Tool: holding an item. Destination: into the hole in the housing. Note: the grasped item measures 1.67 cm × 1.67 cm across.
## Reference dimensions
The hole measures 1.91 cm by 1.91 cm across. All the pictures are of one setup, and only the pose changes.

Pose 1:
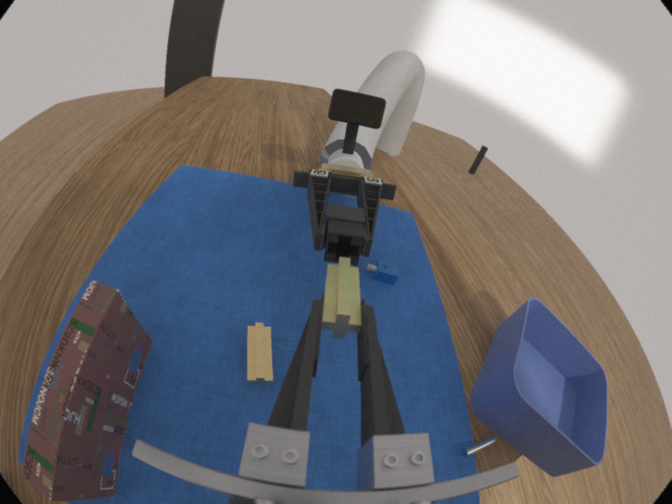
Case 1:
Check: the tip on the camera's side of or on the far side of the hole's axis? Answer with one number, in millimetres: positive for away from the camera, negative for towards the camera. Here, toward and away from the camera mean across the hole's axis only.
0.0
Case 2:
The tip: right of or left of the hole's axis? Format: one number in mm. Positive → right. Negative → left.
0.0
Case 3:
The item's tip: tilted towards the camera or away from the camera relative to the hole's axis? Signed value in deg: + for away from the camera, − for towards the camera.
0
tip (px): (342, 269)
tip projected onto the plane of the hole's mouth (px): (343, 249)
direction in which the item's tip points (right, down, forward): [0.03, -0.54, 0.84]

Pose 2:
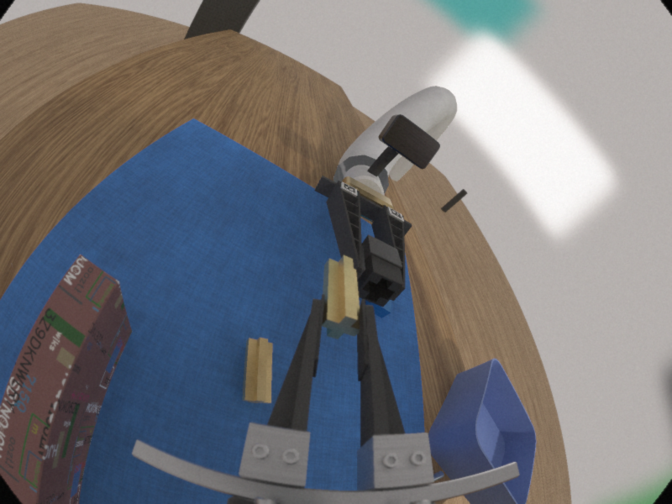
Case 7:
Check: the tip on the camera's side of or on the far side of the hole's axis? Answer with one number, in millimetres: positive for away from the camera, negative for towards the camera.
-22.4
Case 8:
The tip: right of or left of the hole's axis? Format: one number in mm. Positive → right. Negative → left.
-21.2
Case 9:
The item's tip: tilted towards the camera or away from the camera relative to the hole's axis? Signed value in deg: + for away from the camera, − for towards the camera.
-3
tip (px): (340, 267)
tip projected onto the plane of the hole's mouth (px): (340, 263)
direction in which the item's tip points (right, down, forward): [0.00, -0.58, 0.81]

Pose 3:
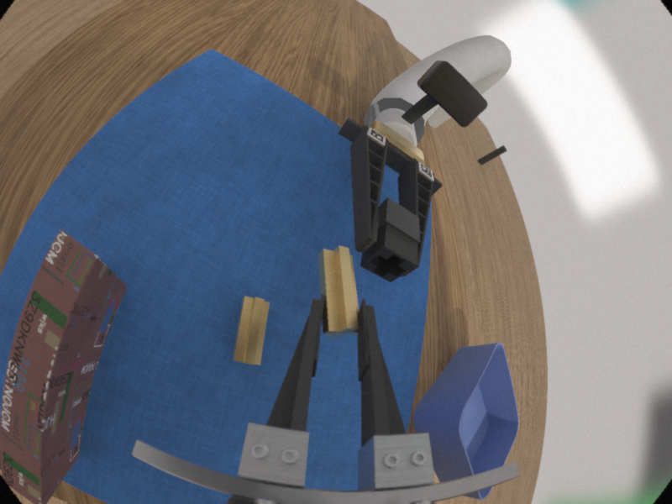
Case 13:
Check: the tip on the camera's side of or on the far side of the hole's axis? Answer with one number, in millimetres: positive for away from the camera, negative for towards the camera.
-6.9
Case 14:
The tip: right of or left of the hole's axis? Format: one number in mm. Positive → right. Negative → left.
-28.4
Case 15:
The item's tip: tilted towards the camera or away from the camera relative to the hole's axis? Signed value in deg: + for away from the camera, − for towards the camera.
-10
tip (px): (335, 254)
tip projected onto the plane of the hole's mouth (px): (336, 249)
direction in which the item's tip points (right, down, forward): [-0.08, -0.85, 0.53]

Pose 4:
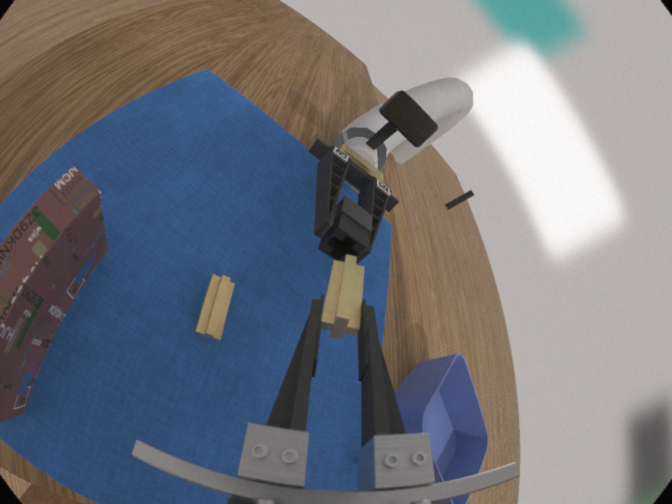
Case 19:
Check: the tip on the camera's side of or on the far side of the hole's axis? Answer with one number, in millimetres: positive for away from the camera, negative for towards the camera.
-3.7
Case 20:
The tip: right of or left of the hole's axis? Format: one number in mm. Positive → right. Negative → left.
+5.0
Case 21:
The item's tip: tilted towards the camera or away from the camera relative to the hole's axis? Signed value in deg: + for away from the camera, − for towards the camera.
0
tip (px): (348, 267)
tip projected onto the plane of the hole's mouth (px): (351, 244)
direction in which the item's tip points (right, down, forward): [0.13, -0.60, 0.79]

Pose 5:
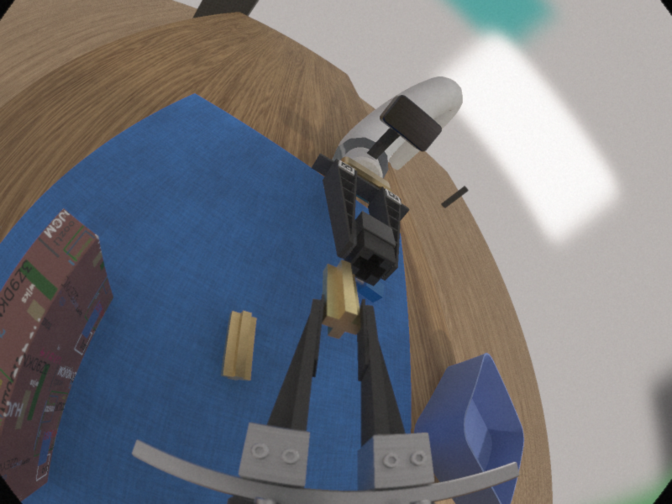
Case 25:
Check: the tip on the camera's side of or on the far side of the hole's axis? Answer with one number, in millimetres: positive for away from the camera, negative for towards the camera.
-2.0
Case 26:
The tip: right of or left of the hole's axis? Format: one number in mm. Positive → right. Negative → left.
-17.3
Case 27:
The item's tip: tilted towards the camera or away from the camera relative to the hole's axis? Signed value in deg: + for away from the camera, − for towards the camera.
+7
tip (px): (338, 272)
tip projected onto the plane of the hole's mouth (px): (339, 264)
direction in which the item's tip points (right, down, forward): [-0.03, -0.47, 0.88]

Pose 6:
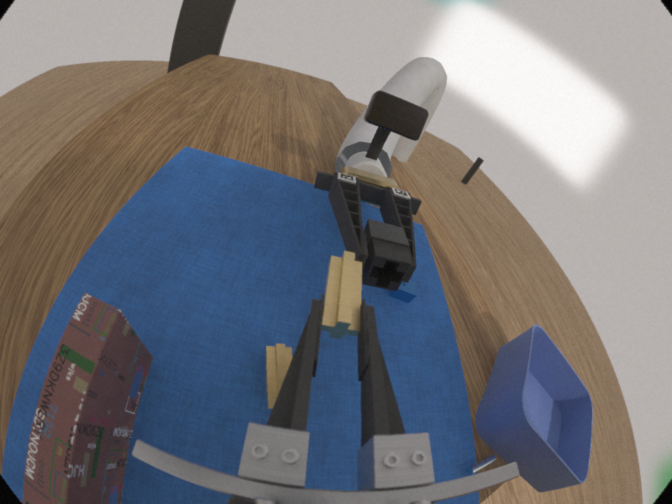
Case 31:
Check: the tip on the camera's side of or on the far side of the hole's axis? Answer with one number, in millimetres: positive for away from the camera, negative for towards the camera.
-13.2
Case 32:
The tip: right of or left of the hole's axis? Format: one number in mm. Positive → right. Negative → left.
-22.0
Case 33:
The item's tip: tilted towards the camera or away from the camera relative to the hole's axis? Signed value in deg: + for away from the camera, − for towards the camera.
-10
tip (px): (345, 262)
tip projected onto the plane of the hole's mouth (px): (345, 260)
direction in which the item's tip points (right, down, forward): [0.08, -0.70, 0.71]
